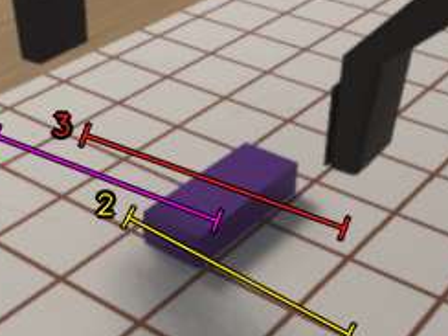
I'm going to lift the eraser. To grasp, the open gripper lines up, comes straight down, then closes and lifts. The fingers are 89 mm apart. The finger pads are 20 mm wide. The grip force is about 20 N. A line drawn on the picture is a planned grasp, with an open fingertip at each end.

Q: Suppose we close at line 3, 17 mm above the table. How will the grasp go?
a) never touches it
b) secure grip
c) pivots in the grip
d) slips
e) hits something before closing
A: a
